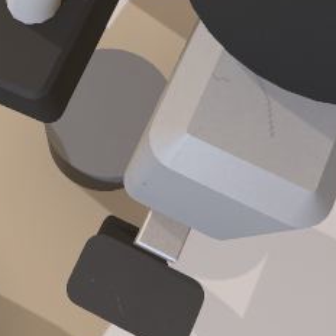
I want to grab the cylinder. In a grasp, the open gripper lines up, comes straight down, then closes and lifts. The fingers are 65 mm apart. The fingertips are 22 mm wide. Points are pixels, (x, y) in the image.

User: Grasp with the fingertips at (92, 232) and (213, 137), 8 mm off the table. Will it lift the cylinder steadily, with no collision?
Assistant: No
